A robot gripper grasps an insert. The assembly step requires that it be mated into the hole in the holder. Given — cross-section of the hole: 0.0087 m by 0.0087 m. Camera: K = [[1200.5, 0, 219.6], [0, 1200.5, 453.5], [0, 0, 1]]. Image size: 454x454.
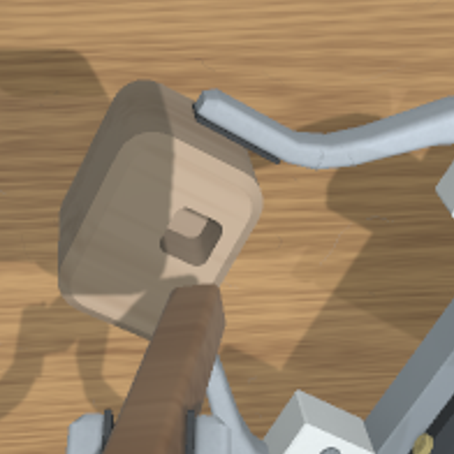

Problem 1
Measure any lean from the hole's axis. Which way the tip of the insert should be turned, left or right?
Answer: It should be turned to the left.
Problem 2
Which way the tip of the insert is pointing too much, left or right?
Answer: It points too much to the right.
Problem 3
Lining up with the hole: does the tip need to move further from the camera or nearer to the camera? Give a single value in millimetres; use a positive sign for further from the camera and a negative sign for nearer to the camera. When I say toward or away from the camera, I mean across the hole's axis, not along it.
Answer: -2
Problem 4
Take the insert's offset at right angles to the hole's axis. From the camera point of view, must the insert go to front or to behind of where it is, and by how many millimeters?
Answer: To front, 2 mm
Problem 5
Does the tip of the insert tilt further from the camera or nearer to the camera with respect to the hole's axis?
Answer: Further
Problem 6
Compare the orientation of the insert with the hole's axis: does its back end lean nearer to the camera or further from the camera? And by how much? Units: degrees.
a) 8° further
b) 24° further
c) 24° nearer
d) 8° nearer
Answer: d
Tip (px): x=198, y=309
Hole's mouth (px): x=191, y=237
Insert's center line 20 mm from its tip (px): x=179, y=362
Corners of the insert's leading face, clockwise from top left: x=168, y=288, x=218, y=282, x=227, y=329, x=177, y=335
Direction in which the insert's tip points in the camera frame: [0.11, -0.47, 0.88]
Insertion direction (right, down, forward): [-0.10, -0.56, 0.82]
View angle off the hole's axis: 24°
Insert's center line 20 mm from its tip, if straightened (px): x=210, y=376
